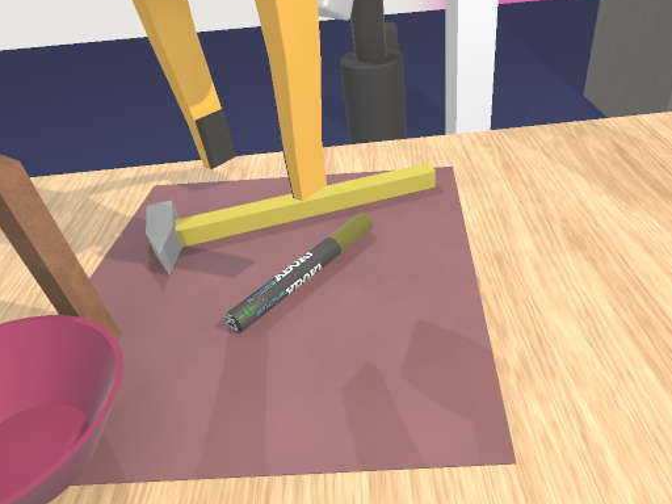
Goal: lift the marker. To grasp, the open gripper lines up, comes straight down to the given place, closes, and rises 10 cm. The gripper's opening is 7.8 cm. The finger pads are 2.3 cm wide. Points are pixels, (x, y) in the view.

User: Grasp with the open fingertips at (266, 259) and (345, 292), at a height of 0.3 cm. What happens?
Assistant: It's held firmly, and lifts cleanly.
